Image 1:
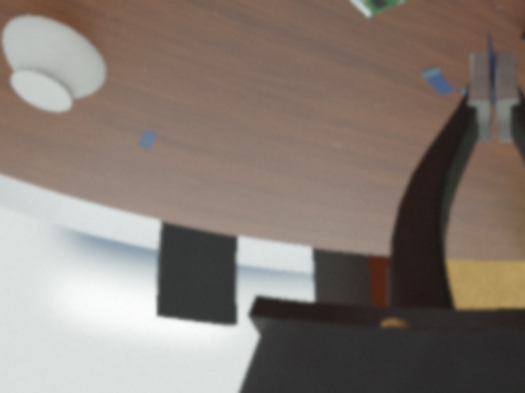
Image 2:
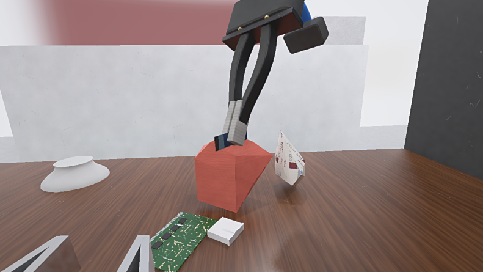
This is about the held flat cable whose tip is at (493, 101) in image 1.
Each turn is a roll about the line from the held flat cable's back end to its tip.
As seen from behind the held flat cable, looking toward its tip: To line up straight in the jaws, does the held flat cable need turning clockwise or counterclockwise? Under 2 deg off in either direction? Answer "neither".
clockwise
